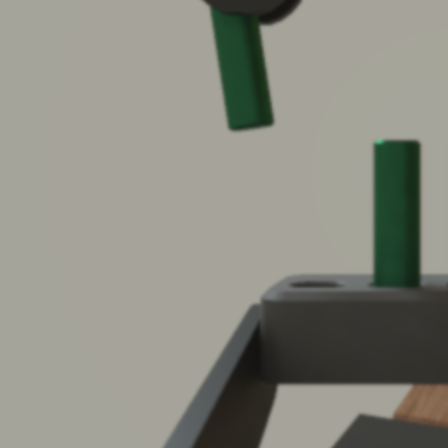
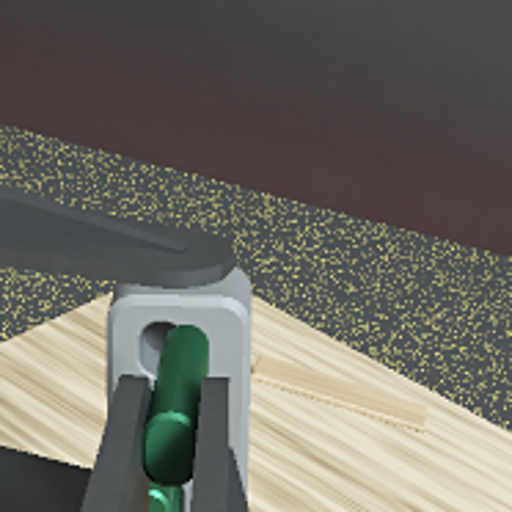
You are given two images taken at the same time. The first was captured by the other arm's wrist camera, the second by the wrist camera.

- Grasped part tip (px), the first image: (252, 128)
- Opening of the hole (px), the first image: (318, 284)
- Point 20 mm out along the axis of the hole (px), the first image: (318, 176)
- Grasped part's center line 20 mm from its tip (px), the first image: (236, 26)
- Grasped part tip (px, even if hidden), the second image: (186, 353)
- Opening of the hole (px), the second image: (161, 350)
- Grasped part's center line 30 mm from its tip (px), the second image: (173, 431)
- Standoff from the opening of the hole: 29.1 mm
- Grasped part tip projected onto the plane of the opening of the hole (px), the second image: (196, 275)
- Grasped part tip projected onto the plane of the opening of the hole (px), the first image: (252, 279)
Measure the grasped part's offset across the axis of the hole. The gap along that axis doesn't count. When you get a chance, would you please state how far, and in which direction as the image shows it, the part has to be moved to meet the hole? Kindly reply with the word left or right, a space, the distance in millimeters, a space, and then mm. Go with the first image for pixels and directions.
right 12.2 mm
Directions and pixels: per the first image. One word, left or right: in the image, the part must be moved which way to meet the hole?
right
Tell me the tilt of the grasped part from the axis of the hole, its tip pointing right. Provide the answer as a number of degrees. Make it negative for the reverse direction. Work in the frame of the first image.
8
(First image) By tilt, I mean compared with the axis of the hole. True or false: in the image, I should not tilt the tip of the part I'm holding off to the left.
False
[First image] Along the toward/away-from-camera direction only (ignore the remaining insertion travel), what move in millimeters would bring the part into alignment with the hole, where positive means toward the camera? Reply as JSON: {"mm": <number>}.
{"mm": 8.6}
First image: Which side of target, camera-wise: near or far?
Far.
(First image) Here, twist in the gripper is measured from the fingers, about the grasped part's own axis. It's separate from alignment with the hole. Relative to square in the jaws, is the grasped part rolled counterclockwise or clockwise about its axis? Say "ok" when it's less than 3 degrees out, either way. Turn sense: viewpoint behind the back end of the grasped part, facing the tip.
ok
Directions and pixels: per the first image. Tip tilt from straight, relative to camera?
2° toward the camera.
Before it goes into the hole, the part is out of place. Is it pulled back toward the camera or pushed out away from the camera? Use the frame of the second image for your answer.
Pulled back
